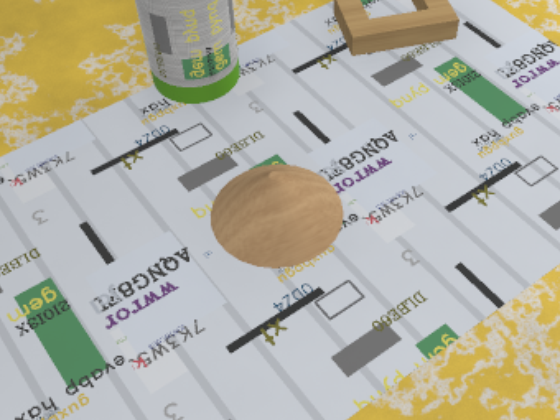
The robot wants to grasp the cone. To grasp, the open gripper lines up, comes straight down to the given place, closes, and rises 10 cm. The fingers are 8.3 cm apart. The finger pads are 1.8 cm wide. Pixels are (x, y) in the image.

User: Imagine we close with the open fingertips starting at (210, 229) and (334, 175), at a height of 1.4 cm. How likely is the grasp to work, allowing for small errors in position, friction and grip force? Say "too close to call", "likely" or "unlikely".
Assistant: unlikely
